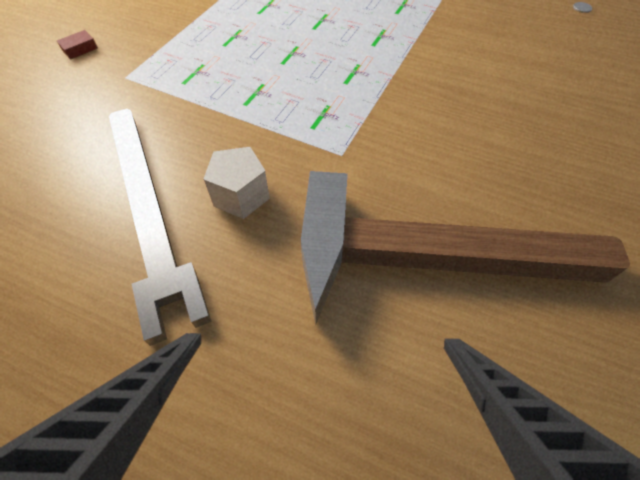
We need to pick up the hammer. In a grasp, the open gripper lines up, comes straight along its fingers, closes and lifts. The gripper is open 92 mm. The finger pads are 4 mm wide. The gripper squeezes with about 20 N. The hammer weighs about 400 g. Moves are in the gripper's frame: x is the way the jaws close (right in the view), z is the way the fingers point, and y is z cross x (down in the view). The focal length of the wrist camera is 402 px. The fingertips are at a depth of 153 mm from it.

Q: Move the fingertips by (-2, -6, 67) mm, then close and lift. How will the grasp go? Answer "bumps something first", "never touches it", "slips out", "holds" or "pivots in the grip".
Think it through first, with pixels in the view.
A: Open fingertips: (235, 272) and (406, 275)
Their height above the table: 30 mm
Way in: clear.
Between the pads: nothing. They close 5 mm to the side of it.
Answer: never touches it
